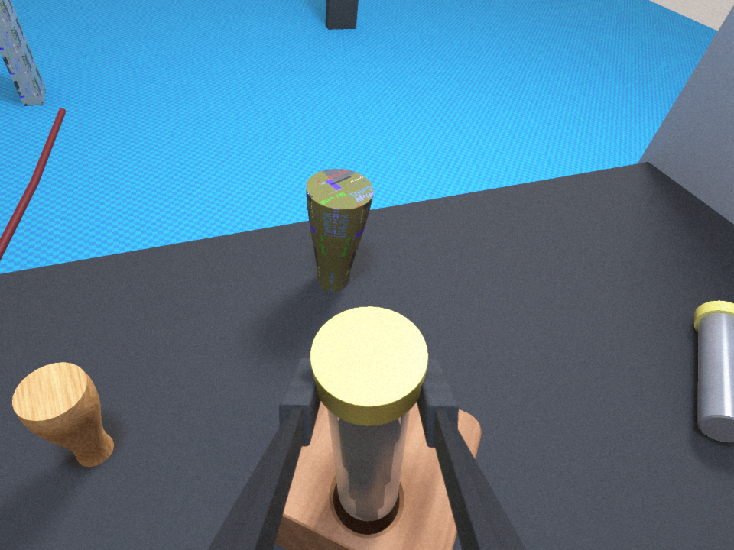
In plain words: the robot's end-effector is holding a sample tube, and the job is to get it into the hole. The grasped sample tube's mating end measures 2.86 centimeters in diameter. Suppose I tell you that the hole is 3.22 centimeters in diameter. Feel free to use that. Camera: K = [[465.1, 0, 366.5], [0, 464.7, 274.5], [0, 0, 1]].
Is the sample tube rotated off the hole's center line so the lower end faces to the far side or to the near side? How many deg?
3° to the far side
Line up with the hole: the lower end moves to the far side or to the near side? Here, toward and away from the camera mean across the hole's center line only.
near side
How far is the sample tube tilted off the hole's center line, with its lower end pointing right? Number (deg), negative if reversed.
5
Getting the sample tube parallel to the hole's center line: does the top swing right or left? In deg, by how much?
5° right
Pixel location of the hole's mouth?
(366, 496)
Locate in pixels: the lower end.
(368, 489)
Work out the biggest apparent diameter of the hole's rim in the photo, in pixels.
71
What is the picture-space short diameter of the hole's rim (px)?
66
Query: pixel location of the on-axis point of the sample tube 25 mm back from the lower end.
(368, 469)
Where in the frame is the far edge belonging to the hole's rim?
(376, 464)
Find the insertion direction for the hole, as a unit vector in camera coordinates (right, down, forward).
[-0.11, 0.69, 0.72]
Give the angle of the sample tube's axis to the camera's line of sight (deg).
18
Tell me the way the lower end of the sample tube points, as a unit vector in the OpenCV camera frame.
[0.00, 0.68, 0.73]
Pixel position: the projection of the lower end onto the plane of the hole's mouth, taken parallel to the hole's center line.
(367, 491)
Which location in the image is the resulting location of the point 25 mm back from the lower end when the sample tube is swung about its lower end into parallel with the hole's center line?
(374, 468)
